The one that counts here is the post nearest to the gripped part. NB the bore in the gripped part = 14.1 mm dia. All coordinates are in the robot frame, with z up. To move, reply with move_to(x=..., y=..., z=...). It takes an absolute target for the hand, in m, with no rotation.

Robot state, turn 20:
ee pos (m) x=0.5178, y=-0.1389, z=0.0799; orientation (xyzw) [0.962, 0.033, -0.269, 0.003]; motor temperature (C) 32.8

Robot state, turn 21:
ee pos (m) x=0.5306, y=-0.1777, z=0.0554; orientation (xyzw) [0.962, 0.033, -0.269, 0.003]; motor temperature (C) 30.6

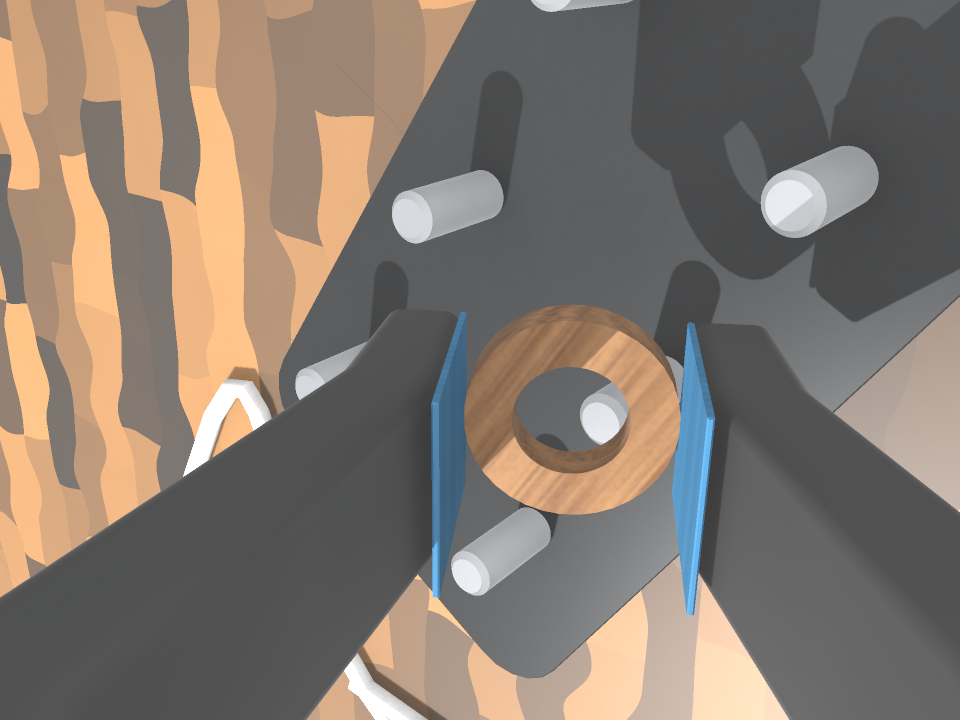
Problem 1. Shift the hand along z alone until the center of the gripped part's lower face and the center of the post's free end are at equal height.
move_to(x=0.5306, y=-0.1777, z=0.0451)
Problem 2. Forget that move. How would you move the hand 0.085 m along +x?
move_to(x=0.6156, y=-0.1777, z=0.0554)
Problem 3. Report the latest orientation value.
[0.962, 0.033, -0.269, 0.003]
